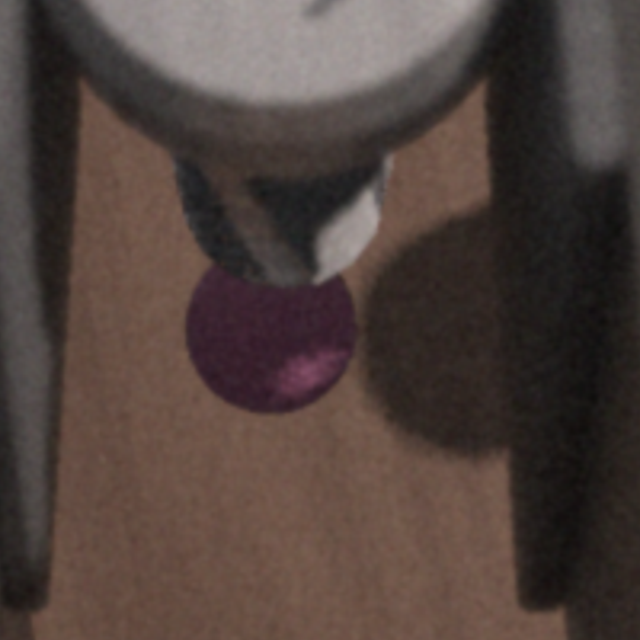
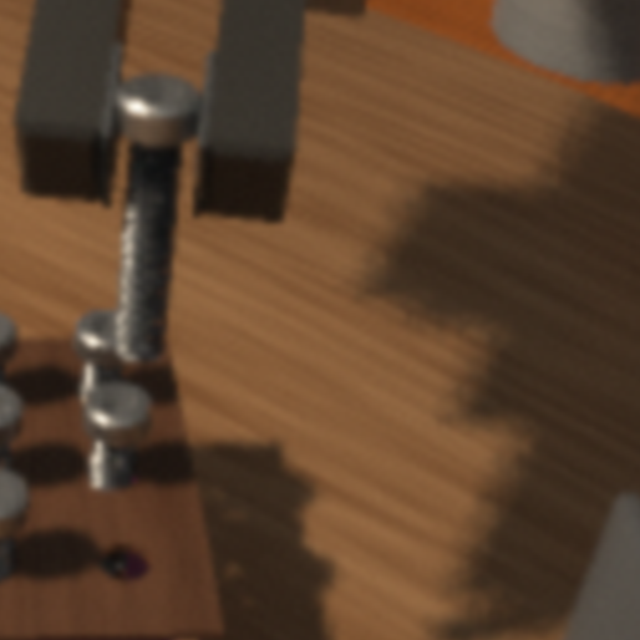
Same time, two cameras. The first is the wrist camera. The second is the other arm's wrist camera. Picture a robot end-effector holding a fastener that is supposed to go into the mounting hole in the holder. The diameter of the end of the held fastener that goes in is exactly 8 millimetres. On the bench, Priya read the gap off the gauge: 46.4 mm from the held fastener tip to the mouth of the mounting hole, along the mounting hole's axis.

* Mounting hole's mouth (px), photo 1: [270, 325]
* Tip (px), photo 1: [282, 186]
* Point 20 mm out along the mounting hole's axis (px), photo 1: [268, 277]
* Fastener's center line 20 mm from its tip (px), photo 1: [282, 84]
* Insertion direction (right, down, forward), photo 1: [0.00, 0.33, 0.95]
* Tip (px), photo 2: [140, 349]
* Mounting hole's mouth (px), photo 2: [125, 562]
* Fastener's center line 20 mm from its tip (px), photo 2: [148, 240]
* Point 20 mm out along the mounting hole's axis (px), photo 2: [133, 476]
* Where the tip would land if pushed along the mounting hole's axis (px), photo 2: [121, 561]
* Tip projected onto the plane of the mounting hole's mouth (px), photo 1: [282, 325]

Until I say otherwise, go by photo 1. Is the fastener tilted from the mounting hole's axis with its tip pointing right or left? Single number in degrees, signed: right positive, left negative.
0.0

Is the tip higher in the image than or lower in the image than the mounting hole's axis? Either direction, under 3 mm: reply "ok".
ok

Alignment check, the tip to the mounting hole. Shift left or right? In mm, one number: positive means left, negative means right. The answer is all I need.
+1

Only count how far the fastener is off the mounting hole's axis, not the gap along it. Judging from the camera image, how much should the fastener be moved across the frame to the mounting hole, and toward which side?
1 mm toward the left
